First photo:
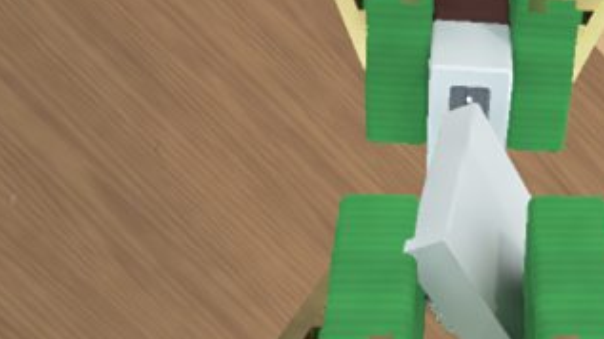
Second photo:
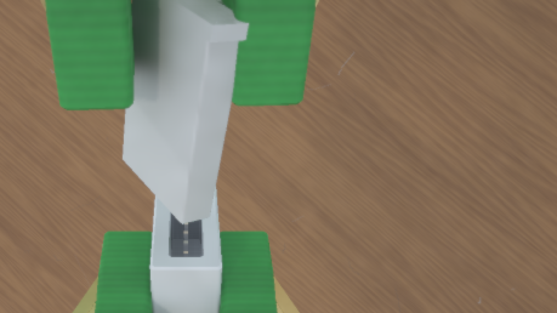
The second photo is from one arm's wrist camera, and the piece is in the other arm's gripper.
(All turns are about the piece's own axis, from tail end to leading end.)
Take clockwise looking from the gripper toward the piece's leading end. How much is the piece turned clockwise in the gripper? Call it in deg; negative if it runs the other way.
-27

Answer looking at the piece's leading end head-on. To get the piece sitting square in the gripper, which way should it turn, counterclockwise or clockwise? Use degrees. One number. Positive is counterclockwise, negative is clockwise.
27

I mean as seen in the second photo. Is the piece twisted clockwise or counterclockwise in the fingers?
counterclockwise

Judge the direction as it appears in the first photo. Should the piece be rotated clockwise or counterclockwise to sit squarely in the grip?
clockwise
